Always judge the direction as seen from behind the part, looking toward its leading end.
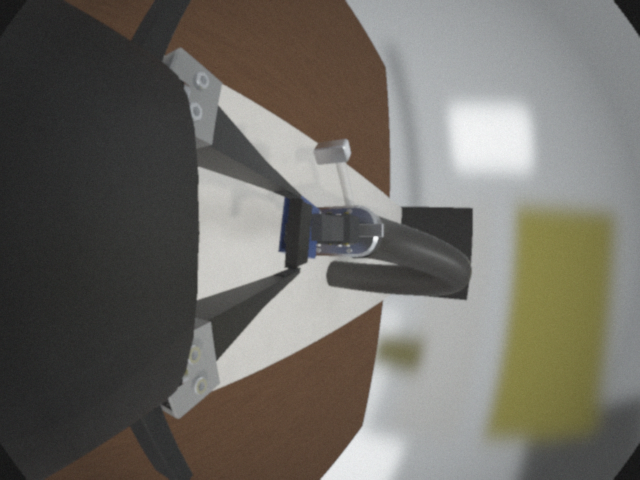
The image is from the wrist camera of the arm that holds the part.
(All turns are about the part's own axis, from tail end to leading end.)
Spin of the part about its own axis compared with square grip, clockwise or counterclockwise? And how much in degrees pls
Clockwise, 5°
